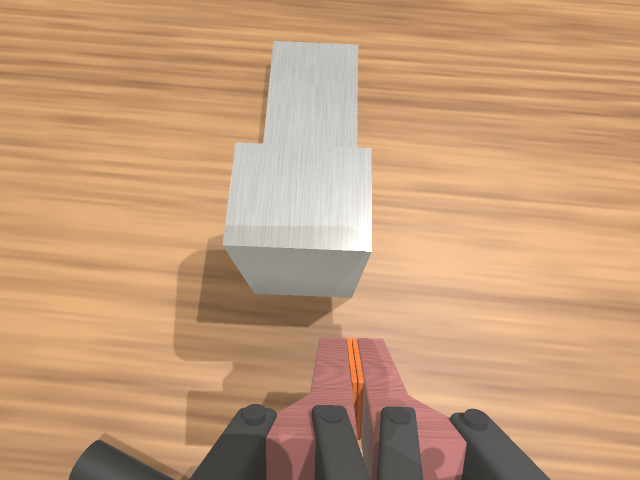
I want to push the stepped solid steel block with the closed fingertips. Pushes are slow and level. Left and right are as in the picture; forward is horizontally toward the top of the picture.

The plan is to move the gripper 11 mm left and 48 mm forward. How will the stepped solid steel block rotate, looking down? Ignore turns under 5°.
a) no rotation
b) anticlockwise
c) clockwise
a

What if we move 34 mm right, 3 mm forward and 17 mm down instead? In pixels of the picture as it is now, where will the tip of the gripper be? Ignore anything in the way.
[448, 356]

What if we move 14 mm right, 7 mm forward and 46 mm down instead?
[375, 350]

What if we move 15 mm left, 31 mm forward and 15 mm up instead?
[297, 243]

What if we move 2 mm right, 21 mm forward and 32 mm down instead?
[346, 309]

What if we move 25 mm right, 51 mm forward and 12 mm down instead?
[414, 216]

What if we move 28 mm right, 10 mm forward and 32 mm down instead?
[417, 340]
